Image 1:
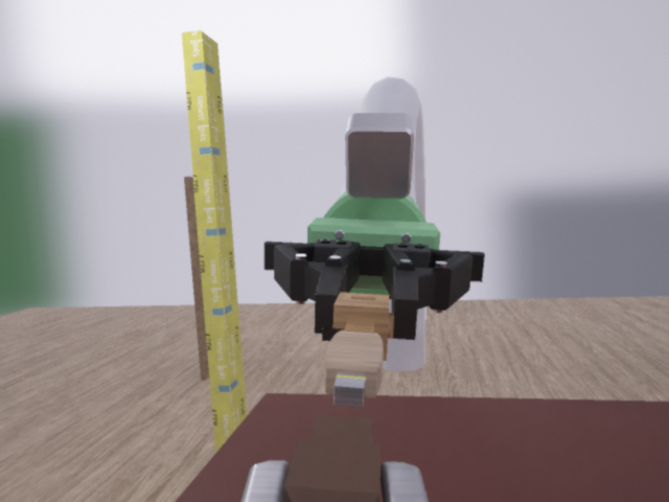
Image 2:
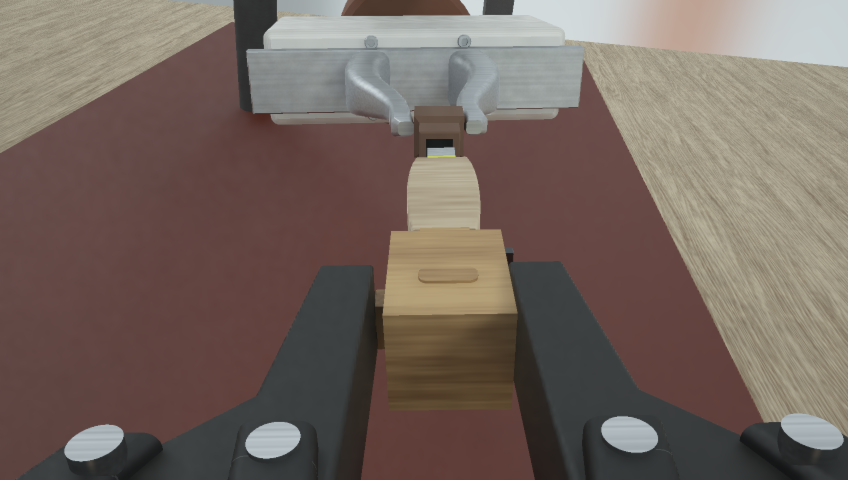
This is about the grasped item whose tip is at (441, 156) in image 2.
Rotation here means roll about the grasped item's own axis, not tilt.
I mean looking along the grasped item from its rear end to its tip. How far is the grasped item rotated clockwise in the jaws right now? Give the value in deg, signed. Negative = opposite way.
0
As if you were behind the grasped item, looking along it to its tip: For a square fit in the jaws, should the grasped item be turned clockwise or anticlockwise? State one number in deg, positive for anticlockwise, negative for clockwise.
0
